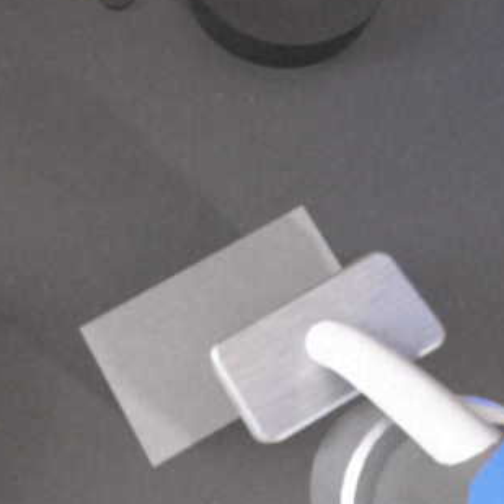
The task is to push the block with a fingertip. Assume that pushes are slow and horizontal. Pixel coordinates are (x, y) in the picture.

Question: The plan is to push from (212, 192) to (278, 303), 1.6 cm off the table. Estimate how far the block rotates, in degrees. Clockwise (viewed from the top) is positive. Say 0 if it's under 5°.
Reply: 31
